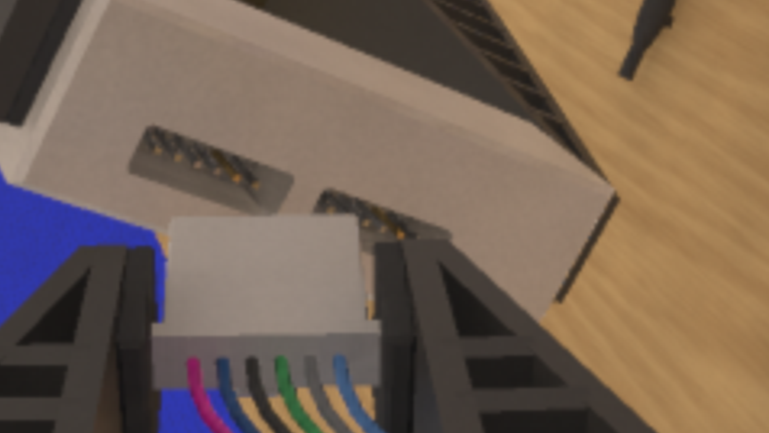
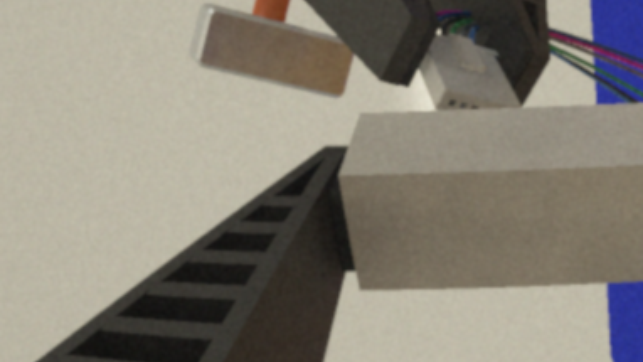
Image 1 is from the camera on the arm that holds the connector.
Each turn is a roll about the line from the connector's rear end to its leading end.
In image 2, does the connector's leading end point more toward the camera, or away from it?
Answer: toward
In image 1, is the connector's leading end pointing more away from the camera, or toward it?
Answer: away
